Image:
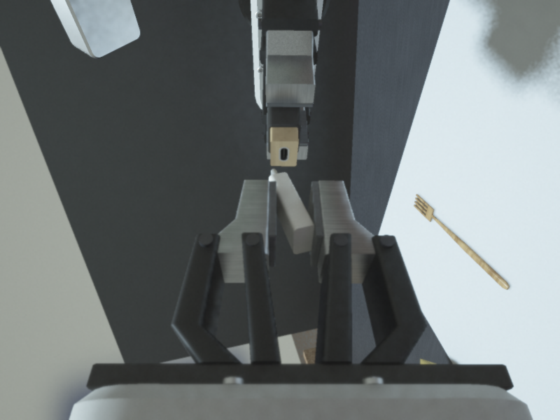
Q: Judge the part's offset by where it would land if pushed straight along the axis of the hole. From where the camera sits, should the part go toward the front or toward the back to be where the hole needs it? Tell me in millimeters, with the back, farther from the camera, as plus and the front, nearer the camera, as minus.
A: -1.1 mm
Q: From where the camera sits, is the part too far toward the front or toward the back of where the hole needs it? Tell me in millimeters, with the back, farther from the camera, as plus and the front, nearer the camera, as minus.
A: +1.1 mm
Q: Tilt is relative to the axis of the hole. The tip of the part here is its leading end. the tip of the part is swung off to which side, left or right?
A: left
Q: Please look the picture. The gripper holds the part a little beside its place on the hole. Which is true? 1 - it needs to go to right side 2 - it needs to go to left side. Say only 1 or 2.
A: 1
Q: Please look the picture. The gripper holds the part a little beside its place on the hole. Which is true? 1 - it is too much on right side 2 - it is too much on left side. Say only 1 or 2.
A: 2
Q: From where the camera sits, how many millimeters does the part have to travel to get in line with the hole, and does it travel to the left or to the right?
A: 4.8 mm, to the right
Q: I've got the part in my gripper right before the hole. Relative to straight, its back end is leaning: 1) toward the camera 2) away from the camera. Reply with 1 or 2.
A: 1
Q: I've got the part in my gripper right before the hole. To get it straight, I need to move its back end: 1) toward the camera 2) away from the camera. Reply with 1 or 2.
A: 2
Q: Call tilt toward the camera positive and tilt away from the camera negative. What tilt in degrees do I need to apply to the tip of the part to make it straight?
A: +18°
